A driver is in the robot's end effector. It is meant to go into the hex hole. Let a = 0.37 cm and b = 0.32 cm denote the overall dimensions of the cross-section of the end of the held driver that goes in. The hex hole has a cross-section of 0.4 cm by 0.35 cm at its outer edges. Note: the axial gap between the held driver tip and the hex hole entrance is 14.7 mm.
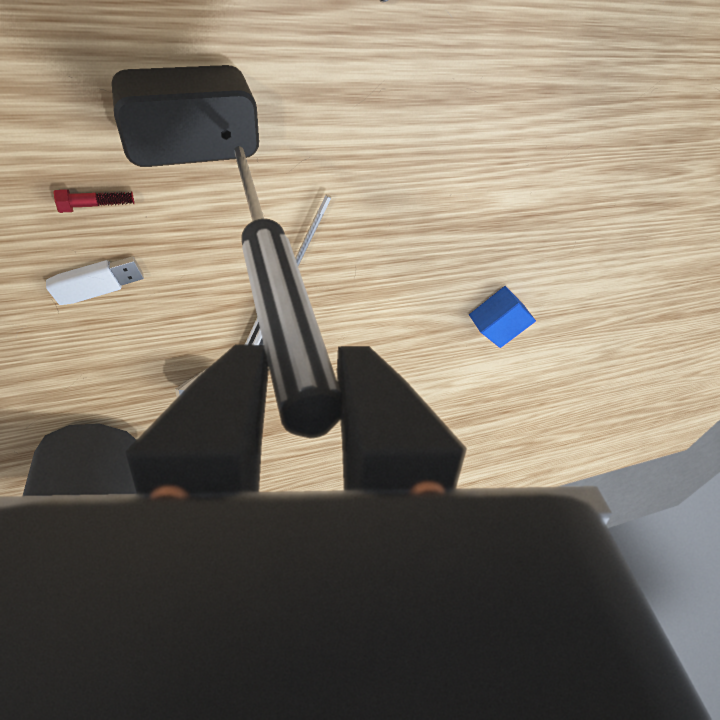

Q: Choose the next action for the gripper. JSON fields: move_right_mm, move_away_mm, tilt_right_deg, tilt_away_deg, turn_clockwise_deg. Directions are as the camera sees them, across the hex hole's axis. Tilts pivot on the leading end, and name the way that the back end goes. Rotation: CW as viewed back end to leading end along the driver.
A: {"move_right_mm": -2.6, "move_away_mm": 0.4, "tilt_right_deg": 2, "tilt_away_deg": 6, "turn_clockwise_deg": -2}

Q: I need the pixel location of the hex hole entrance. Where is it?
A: [226, 134]

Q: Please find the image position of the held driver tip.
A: [238, 150]

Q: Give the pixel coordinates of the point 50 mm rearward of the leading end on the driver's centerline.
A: [257, 215]

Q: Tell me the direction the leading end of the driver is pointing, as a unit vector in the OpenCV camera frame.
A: [-0.27, -0.68, 0.68]

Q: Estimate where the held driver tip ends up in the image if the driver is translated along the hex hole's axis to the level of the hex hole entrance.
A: [232, 132]
